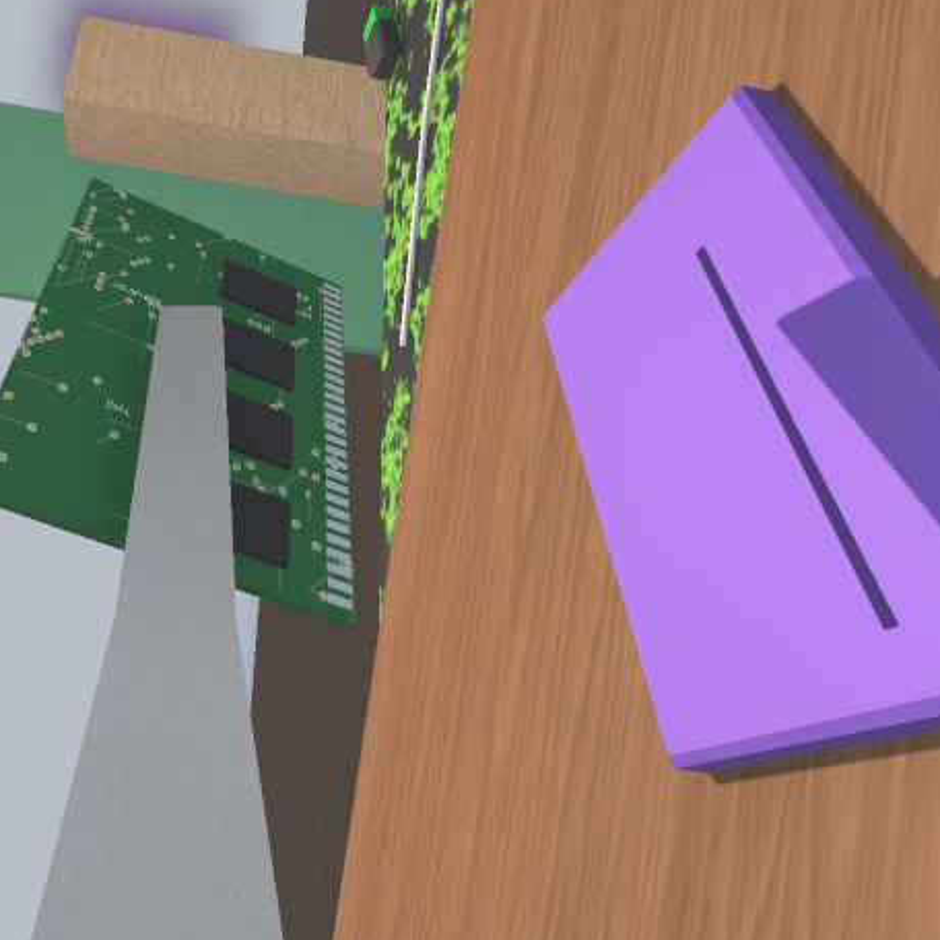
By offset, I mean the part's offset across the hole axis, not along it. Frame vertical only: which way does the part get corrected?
Toward the top
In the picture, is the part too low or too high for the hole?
It's too low in the picture.
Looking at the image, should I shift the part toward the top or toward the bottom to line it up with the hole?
Shift it toward the top of the image.
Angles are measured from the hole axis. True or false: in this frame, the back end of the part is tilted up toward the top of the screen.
True
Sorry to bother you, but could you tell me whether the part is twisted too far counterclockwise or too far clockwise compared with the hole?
Counterclockwise
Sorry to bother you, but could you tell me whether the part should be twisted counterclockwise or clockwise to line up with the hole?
Clockwise
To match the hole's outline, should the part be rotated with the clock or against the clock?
with
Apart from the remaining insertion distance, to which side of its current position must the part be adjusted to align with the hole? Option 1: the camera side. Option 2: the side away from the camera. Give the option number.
1
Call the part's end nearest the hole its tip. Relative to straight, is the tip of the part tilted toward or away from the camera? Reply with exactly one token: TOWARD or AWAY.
AWAY
